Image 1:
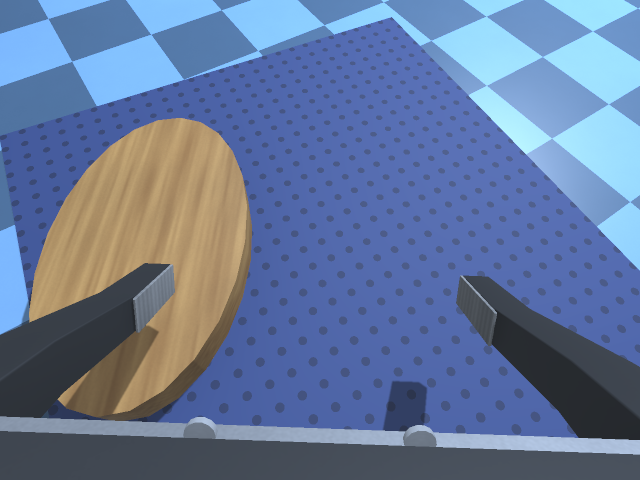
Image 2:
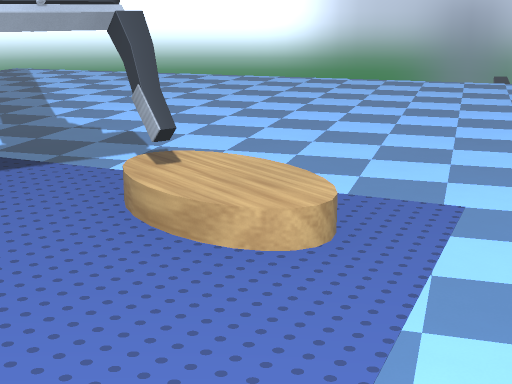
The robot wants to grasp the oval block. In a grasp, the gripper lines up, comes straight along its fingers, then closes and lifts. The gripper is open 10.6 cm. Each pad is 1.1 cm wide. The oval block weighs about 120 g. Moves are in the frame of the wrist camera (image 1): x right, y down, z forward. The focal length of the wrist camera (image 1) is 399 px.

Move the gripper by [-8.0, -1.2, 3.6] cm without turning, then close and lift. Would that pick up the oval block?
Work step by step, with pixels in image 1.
Open fingertips: [30, 244] and [259, 253]
Their height above the table: 1.2 cm
Way in: clear.
The fingers overlap it by 1.7 cm from their tips.
Width at the pads: 8.8 cm
Once gripped, the pads press on it head-on.
Weight: about 120 g
Center of mass: [154, 247]
The pads can hold that.
Answer: Yes

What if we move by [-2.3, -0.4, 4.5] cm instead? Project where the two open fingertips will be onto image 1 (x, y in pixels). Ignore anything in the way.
[160, 261] and [378, 269]
